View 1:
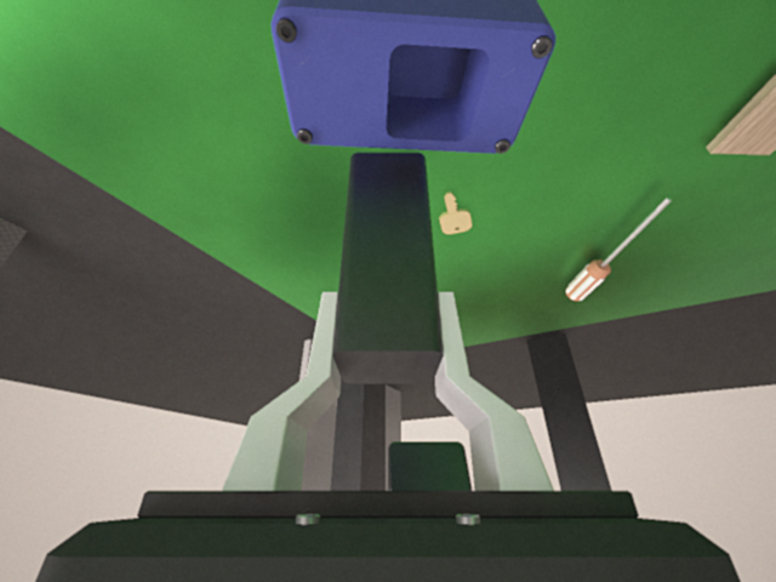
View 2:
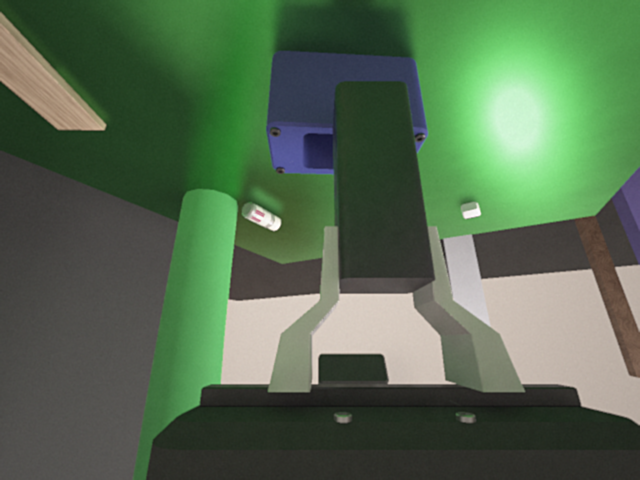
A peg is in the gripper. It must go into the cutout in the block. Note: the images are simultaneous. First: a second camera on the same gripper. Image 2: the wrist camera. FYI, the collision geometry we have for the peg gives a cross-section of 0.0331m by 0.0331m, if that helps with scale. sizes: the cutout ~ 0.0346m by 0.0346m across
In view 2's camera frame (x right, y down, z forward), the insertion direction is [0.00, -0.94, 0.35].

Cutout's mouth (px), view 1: [433, 98]
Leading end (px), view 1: [387, 183]
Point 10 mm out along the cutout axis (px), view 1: [435, 114]
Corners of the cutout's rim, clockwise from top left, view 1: [390, 43], [493, 49], [466, 142], [385, 138]
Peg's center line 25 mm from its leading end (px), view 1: [387, 223]
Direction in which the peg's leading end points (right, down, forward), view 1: [0.00, -0.86, 0.52]
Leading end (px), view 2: [366, 110]
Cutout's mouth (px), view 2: [330, 153]
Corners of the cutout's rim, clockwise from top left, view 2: [302, 132], [362, 135], [352, 170], [302, 168]
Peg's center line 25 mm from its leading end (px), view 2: [369, 151]
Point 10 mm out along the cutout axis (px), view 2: [330, 166]
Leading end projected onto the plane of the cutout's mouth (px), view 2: [366, 105]
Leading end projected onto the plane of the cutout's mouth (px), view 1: [387, 178]
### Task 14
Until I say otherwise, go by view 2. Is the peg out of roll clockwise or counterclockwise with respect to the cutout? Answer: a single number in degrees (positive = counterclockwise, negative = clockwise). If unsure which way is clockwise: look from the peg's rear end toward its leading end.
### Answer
3
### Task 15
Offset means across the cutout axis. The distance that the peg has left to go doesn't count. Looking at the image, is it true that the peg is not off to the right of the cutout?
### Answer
No
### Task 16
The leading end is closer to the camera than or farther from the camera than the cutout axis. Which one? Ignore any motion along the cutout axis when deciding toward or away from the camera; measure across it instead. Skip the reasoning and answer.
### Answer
Closer
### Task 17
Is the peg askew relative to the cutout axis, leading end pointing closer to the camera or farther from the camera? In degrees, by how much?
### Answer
0 degrees
